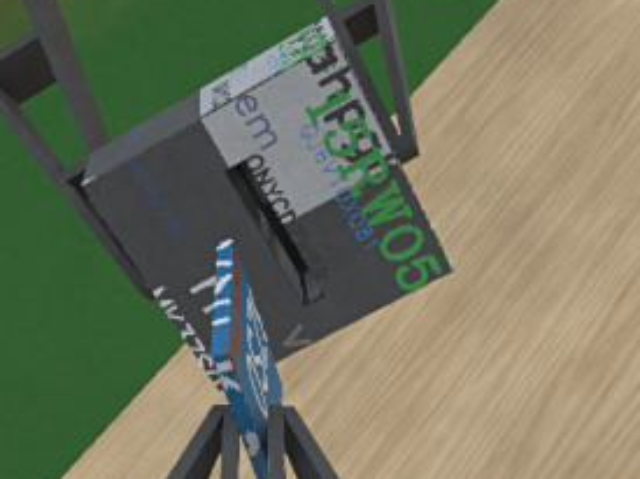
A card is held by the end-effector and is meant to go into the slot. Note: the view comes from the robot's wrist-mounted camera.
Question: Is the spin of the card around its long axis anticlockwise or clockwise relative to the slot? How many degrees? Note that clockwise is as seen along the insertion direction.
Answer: clockwise, 12°

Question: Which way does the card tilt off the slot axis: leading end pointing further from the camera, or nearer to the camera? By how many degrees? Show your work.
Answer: If it were straight, the card would be seen about 25° from end-on
It's seen about 27° from end-on
Its rear end leans 27 - 25 = 2° further from the camera, so its leading end points nearer to the camera
=> nearer, 2°

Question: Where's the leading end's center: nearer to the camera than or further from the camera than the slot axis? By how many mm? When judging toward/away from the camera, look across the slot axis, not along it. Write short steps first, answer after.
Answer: Leading end at x=251, y=316, slot at x=276, y=235
Gap along the axis ≈ 19.4 mm
Pushed straight in, it lands at x=246, y=263
Its miss has a component of 24.1 px further from the camera
Scale that way ≈ 6.09 px/mm
Offset = 24.1 / 6.09 = 4.0 mm
=> further, 4.0 mm

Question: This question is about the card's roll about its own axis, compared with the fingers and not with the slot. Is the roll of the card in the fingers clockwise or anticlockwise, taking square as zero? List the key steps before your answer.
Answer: Across its leading end, its midline runs from x=244, y=318 to x=258, y=314
Square in the fingers, that would run from x=244, y=316 to x=259, y=316
So it's rolled about 17° anticlockwise
=> anticlockwise

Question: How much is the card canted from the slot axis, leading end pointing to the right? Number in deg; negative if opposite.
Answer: 3

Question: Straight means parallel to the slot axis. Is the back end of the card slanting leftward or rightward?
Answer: It slants leftward.

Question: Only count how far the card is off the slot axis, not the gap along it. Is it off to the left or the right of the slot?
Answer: left

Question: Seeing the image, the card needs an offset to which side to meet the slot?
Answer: The right
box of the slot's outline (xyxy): [223, 158, 325, 307]
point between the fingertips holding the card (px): x=253, y=420
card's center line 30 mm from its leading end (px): x=250, y=430
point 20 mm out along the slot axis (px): x=284, y=288
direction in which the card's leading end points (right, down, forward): [-0.02, -0.55, 0.83]
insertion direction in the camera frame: [-0.06, -0.52, 0.85]
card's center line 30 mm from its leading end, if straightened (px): x=261, y=423
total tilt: 3°
